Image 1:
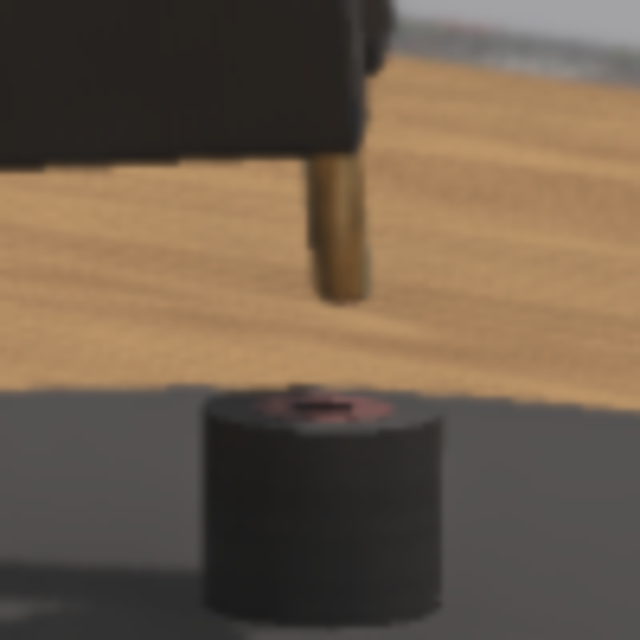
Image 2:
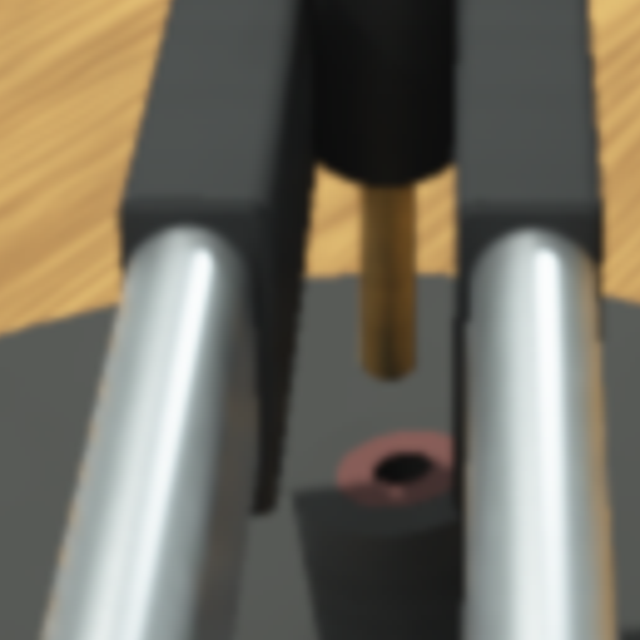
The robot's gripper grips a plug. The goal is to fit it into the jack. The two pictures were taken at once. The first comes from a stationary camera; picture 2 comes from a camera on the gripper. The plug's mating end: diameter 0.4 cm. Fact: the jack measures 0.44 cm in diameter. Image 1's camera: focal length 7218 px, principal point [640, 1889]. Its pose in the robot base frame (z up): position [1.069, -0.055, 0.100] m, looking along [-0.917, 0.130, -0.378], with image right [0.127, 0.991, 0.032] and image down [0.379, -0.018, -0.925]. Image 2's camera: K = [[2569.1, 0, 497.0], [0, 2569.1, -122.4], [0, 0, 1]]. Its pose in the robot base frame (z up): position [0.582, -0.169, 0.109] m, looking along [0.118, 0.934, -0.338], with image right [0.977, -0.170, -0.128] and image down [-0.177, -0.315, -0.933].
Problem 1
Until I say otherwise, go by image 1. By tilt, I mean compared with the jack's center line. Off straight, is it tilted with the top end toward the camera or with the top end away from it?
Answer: Top toward
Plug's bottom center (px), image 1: [343, 299]
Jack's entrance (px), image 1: [322, 408]
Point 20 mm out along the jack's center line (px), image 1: [327, 101]
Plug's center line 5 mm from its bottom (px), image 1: [337, 224]
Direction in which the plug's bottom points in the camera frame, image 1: [0.06, 0.87, 0.50]
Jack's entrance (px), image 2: [402, 468]
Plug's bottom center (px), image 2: [389, 370]
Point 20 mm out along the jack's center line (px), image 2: [361, 217]
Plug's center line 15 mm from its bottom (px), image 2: [387, 187]
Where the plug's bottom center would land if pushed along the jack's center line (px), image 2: [403, 458]
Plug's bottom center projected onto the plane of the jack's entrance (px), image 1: [341, 409]
